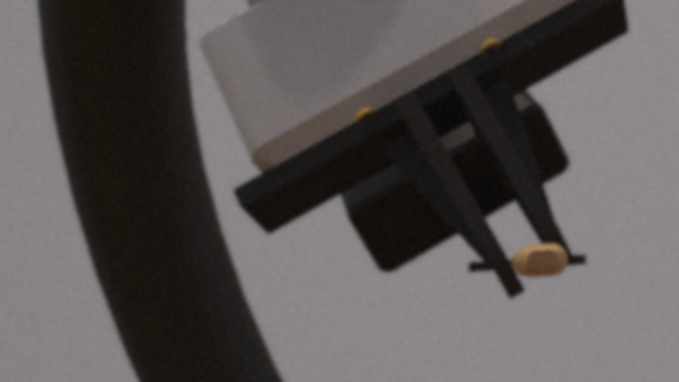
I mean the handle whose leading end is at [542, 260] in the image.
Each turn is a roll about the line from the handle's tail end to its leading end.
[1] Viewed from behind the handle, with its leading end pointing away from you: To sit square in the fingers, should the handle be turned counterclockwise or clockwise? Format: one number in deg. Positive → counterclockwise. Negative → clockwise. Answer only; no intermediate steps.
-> -26

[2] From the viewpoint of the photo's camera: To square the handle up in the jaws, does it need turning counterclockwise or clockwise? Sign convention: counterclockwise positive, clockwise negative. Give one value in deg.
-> 26

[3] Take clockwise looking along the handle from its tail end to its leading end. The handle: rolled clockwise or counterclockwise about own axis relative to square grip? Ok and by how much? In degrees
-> 26° counterclockwise
